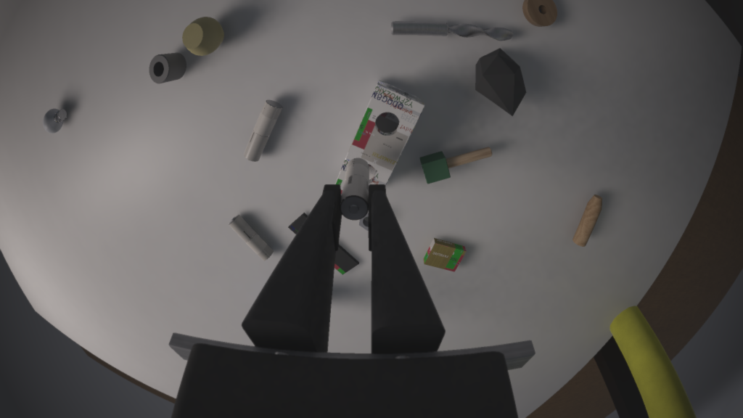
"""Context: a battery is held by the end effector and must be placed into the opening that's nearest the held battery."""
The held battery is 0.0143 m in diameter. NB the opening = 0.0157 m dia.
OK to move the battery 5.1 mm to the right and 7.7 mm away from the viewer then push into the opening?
No. Tilt the battery's rear end 4° to the left, pivoting on its tip. Then make that move, and push it straight in.
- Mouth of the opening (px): (364, 173)
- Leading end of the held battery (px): (358, 168)
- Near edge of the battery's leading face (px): (360, 157)
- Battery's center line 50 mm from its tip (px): (354, 208)
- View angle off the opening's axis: 23°
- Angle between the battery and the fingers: 8°
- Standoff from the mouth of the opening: 11.6 mm
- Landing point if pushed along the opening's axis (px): (359, 161)
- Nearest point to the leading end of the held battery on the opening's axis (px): (363, 180)
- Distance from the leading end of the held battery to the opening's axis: 9.2 mm
